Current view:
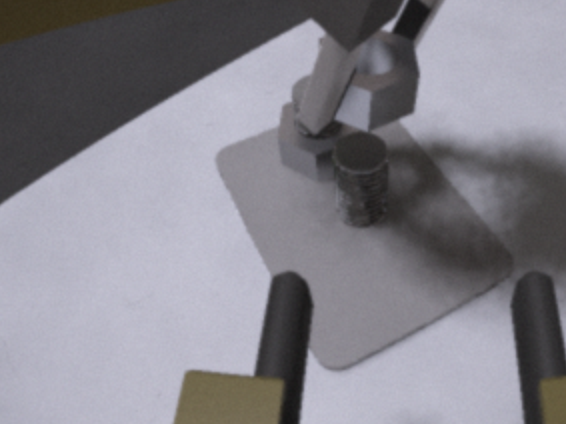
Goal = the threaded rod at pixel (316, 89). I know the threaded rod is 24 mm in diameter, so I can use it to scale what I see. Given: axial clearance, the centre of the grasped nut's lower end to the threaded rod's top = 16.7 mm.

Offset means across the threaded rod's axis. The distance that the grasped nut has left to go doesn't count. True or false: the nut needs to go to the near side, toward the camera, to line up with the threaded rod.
False

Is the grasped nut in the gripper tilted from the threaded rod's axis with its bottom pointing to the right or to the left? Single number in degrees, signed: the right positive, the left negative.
-3

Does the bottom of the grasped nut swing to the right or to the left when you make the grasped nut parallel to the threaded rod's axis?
right

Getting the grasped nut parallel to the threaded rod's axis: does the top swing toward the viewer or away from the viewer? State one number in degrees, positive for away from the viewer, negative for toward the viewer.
-2

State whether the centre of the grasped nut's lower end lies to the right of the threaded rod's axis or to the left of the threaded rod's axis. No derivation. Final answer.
right

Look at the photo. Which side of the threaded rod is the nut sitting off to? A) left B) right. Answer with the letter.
B

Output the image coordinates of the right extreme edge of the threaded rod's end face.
(339, 88)

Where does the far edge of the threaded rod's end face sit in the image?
(316, 73)

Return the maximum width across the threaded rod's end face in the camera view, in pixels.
47 px

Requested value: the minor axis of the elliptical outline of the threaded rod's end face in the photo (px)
31 px

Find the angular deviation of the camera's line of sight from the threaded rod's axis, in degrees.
48°

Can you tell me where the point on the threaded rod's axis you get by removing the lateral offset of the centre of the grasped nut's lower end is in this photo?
(313, 61)
